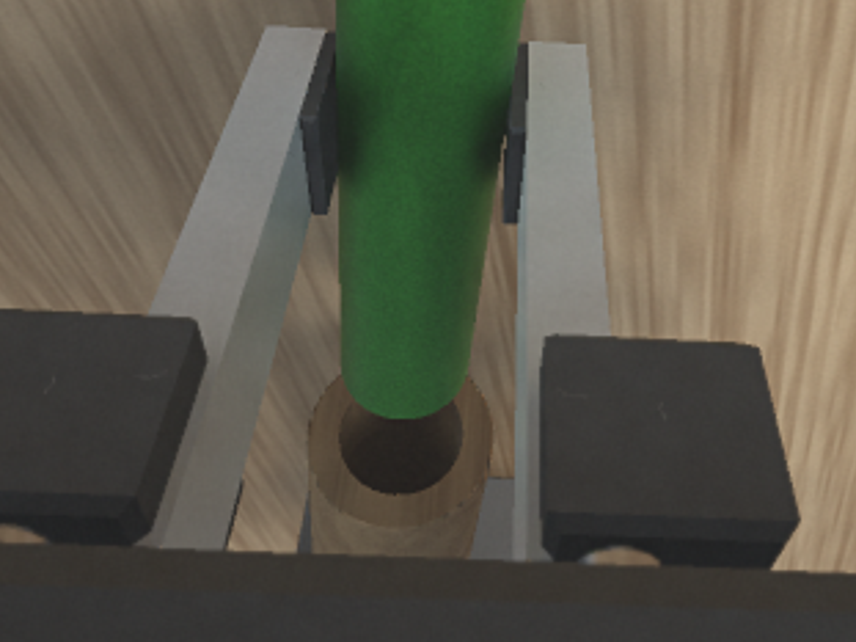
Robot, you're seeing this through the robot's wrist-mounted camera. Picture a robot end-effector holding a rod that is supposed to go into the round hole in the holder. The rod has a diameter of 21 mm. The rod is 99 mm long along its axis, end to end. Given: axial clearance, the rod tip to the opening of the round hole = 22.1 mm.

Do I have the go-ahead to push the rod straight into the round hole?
Yes. It's lined up and straight, so guide it straight in.
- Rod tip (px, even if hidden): (405, 364)
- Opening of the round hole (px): (401, 432)
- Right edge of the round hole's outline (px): (463, 433)
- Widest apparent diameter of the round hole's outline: 125 px
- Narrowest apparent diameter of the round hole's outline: 118 px
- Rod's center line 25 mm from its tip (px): (411, 270)
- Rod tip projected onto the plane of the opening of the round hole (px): (400, 431)
